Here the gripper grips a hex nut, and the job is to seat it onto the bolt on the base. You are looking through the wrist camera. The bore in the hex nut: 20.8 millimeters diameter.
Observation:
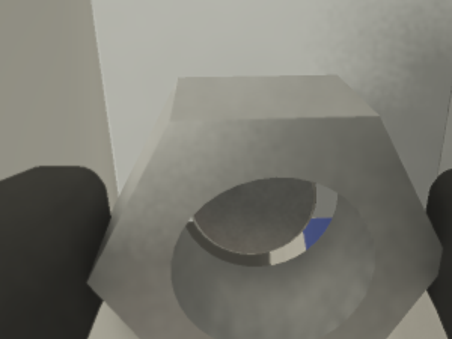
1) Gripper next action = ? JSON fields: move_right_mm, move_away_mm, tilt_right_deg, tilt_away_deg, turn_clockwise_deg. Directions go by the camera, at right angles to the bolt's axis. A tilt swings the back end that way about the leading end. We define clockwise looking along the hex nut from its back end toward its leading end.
{"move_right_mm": -1.0, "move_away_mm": 4.1, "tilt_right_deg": -2, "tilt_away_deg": 0, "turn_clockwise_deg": 0}

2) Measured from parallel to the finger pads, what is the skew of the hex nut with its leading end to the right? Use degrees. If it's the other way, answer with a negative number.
-6
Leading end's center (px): (259, 199)
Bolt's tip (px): (252, 201)
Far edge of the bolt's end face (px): (258, 252)
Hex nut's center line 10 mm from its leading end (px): (267, 237)
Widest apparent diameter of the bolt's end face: 122 px
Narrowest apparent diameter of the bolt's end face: 109 px
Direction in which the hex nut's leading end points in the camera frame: [-0.12, -0.45, 0.88]
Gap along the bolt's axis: 8.0 mm
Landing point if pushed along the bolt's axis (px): (256, 175)
